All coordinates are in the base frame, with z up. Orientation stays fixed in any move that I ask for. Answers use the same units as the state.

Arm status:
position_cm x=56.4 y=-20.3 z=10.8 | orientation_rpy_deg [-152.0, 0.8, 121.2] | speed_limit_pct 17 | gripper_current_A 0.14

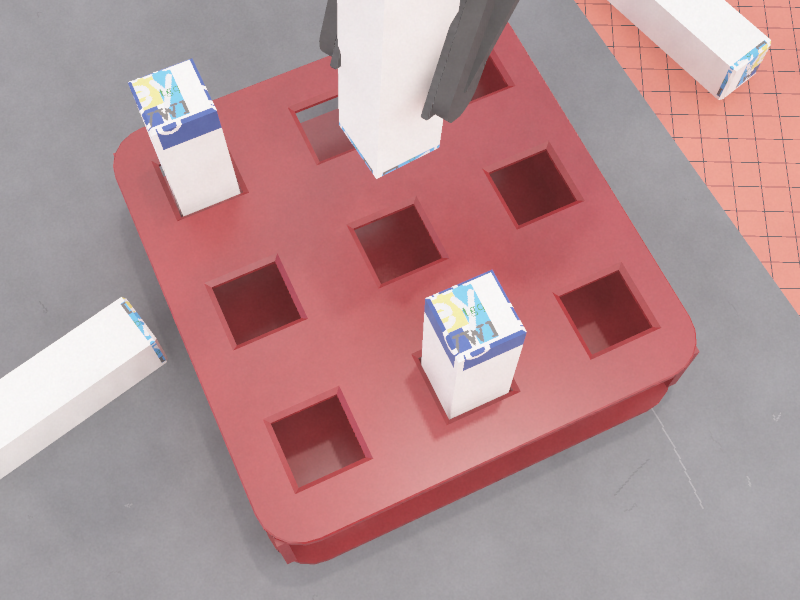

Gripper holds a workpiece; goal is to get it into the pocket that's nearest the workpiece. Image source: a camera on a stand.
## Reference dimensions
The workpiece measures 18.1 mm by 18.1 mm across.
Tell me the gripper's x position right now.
56.4 cm
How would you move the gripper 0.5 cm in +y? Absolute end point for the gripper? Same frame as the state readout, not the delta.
x=56.4 y=-19.8 z=10.8
